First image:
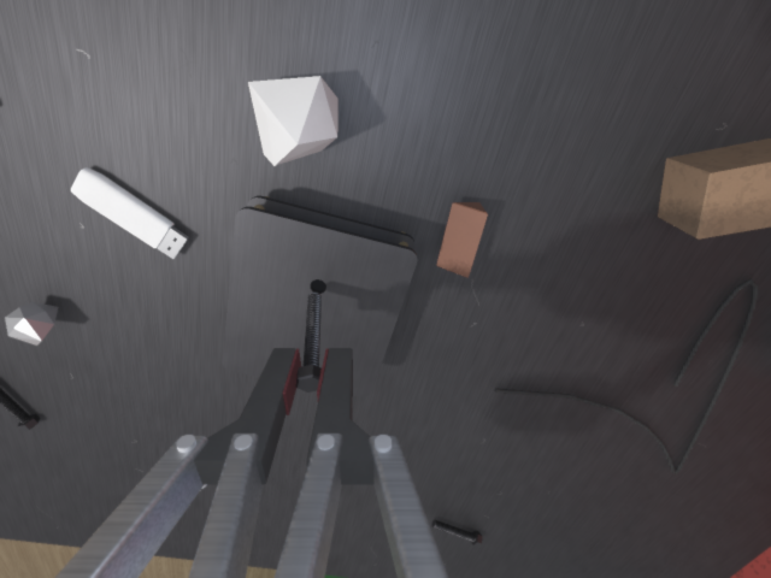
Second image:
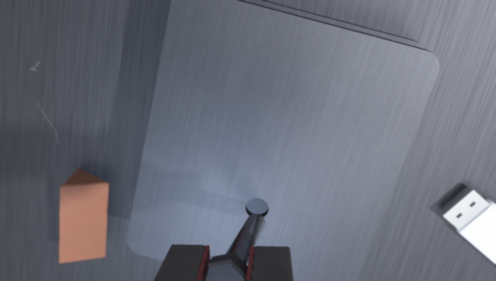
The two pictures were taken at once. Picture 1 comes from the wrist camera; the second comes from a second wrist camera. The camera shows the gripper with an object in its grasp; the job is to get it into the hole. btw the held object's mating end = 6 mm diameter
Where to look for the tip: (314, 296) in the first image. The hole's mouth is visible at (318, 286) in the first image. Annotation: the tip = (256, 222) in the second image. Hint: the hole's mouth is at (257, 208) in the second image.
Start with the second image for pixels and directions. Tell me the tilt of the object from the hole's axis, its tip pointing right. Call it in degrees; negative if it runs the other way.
7
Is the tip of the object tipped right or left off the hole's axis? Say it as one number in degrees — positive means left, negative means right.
-7
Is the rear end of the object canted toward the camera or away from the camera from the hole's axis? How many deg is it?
12° toward
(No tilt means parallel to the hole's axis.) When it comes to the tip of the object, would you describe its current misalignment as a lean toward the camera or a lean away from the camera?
Away
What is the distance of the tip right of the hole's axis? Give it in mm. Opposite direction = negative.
0.2
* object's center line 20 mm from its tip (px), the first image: (312, 331)
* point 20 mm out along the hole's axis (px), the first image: (311, 310)
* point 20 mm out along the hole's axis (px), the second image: (253, 242)
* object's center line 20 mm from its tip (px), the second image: (244, 244)
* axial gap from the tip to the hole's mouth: 8.8 mm
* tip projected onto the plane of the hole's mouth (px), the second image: (257, 208)
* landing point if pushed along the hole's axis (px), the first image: (317, 286)
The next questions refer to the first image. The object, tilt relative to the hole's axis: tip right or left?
left
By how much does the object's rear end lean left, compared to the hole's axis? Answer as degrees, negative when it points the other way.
-9
